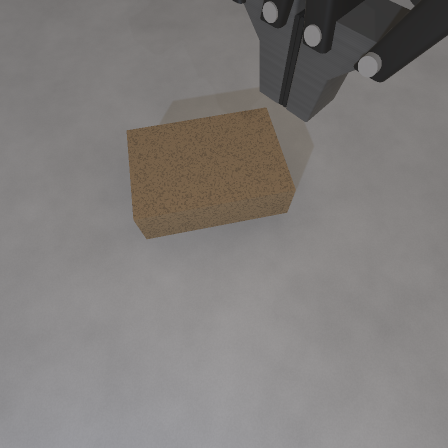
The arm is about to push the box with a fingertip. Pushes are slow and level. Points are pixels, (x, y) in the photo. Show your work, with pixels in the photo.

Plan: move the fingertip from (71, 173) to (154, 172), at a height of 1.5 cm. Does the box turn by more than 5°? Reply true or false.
Center of mass: (207, 172)
The line of the push goes through the center of mass.
That leaves almost no lever to turn it.
Answer: false
